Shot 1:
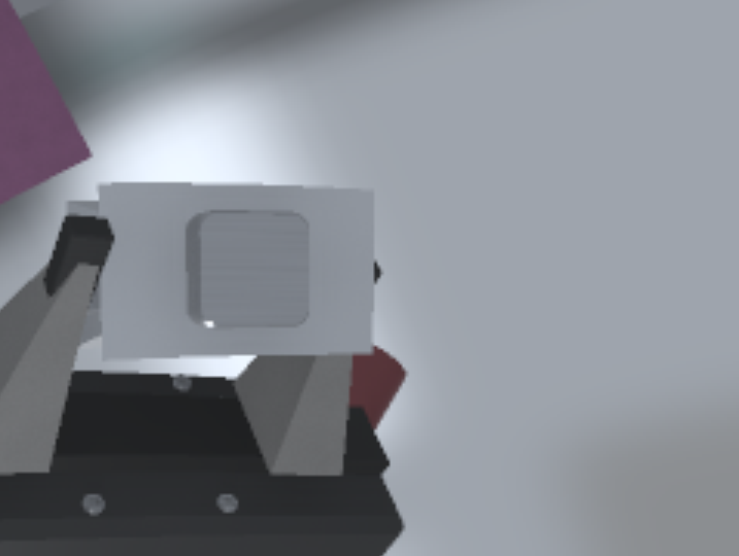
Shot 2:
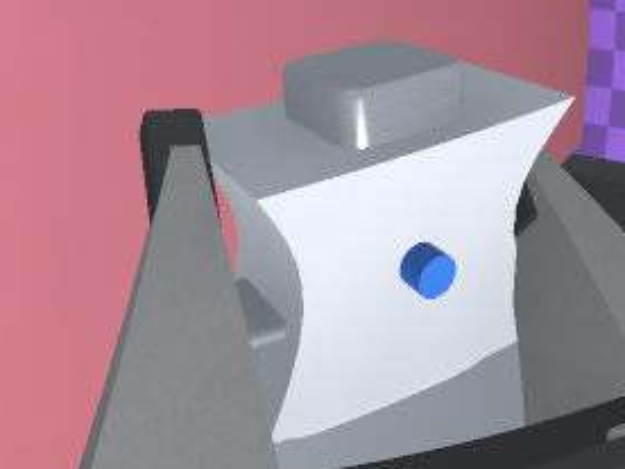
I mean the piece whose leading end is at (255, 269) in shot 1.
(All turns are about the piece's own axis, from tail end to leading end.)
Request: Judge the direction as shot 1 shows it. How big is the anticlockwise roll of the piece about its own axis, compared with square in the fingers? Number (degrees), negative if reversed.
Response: 5.9
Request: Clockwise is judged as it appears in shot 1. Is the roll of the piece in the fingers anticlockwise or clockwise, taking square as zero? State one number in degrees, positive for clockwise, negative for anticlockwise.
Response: -5.9
